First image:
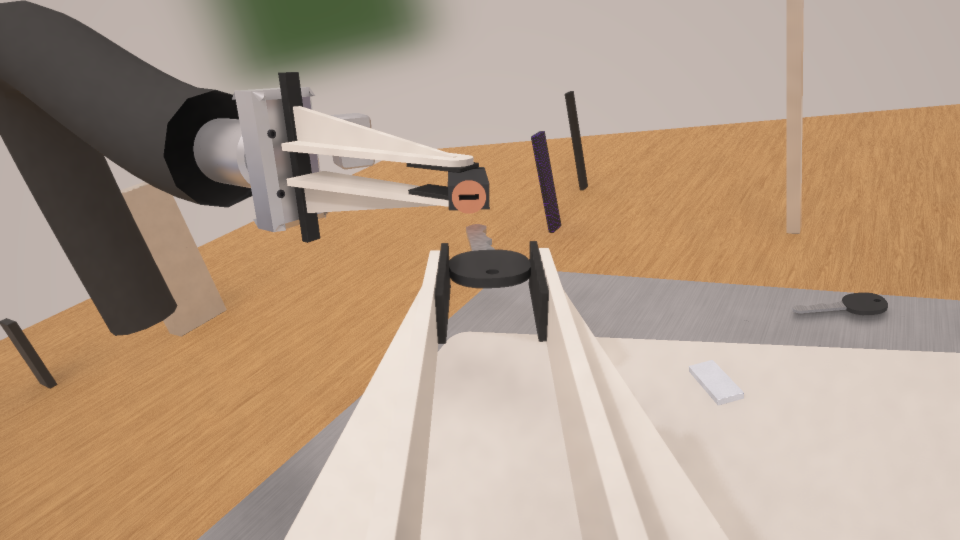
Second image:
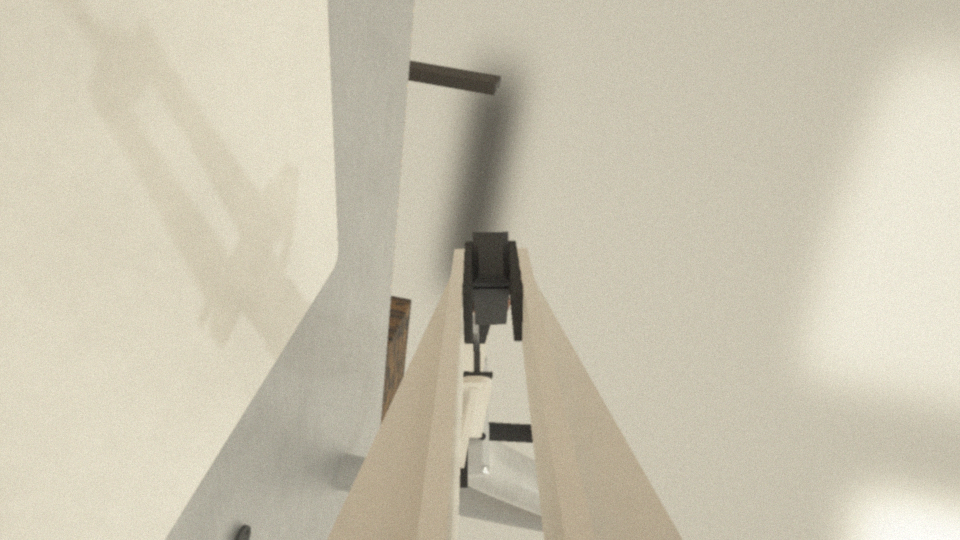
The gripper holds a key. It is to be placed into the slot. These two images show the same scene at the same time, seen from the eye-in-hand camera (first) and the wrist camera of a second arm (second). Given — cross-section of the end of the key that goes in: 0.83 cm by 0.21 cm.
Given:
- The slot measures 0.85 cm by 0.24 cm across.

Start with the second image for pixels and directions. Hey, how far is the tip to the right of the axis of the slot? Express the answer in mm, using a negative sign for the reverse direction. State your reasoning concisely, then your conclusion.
Tip at [475, 321], slot at [490, 302]
Gap along the axis ≈ 24.3 mm
Pushed straight in, it lands at [474, 298]
Its miss has a component of 15.8 px to the left
Scale that way ≈ 2.75 px/mm
Offset = 15.8 / 2.75 = 5.7 mm
Answer: -5.7

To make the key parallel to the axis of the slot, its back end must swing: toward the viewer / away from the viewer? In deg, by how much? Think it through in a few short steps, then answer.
Tip at [475, 321]
50 mm back along its center line: [477, 351]
If it were straight, that would be at [477, 356]
The difference has a component of 5.2 px away from the viewer
At about 1.99 px/mm, that's 5.2 / 1.99 = 2.6 mm
Its back end leans asin(2.6 / 50) = 3° that way, so its tip points toward the viewer
Answer: 3 degrees toward

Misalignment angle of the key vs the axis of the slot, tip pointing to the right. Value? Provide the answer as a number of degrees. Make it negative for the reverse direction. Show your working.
Tip at [475, 321]
50 mm back along its center line: [477, 351]
If it were straight, that would be at [477, 356]
The difference has a component of 0.5 px to the left
At about 2.06 px/mm, that's 0.5 / 2.06 = 0.2 mm
Its back end leans asin(0.2 / 50) = 0° that way
Answer: 0

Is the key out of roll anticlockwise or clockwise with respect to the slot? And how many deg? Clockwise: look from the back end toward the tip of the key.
0 degrees

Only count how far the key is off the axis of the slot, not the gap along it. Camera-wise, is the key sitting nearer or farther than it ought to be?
farther

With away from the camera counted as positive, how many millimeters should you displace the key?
-1.9 mm

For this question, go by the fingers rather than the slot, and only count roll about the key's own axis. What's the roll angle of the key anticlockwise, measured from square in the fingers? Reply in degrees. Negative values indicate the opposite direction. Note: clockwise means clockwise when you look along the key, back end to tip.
0
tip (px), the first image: [476, 226]
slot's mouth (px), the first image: [468, 197]
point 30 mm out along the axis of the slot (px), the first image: [471, 216]
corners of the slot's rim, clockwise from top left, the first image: [458, 194], [479, 194], [479, 199], [458, 200]
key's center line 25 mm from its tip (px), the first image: [483, 247]
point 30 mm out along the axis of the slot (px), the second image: [489, 330]
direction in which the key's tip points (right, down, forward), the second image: [-0.01, -0.38, -0.93]
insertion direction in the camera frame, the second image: [-0.01, -0.42, -0.91]
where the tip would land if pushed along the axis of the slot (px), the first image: [473, 210]

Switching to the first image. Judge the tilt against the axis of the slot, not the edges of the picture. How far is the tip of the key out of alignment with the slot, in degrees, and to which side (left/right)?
3 degrees, left

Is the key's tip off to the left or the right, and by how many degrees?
The left, 3°
